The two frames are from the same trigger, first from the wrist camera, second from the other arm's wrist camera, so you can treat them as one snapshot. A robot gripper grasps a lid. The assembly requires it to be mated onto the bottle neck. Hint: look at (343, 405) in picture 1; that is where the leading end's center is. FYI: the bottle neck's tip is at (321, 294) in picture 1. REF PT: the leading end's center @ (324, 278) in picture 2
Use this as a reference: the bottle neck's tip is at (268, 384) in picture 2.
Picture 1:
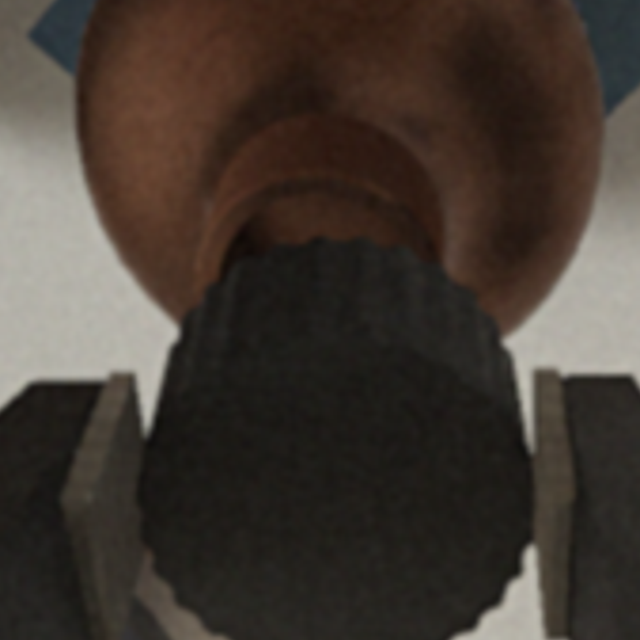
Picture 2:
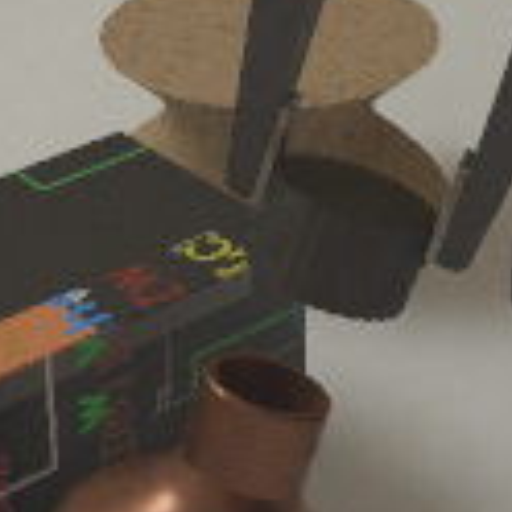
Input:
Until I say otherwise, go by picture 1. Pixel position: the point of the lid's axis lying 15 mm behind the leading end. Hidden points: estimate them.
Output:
(340, 517)
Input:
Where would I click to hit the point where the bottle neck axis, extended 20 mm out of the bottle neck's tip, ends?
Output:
(303, 411)
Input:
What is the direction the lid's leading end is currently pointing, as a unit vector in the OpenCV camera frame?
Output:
[-0.08, -0.60, 0.80]
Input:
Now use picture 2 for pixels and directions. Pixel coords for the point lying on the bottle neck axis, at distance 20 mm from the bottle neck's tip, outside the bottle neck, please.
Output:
(305, 272)
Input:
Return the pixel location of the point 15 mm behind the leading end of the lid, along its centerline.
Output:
(357, 191)
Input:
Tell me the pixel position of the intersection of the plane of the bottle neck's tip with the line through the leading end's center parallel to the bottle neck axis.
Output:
(286, 390)
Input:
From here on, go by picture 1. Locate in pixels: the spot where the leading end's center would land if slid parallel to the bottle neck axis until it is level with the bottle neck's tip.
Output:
(356, 290)
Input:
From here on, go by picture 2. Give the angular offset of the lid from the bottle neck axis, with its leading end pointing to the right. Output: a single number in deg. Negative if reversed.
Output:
-2
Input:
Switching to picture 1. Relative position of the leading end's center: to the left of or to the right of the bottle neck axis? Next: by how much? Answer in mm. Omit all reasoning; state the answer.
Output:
right, 2.8 mm
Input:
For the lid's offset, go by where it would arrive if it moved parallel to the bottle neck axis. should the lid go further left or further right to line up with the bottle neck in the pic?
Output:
further left
